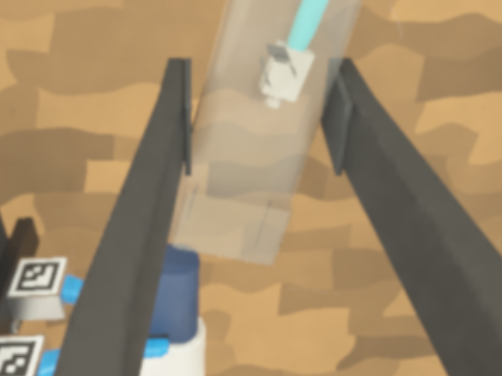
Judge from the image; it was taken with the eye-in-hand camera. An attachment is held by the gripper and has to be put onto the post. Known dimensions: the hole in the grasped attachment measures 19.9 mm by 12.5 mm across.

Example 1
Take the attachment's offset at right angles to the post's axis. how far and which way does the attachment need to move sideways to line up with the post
15 mm left
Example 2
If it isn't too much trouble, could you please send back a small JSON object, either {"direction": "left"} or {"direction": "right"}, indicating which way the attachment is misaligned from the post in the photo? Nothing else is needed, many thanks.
{"direction": "right"}
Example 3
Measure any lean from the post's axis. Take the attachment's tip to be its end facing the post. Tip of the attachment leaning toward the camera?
Yes
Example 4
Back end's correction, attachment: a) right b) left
b
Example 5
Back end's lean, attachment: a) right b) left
a
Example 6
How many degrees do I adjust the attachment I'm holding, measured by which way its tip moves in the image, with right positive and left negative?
13°
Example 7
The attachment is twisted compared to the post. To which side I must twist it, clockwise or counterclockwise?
Clockwise
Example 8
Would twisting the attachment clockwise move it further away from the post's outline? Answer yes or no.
No
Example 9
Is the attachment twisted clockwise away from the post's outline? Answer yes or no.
No
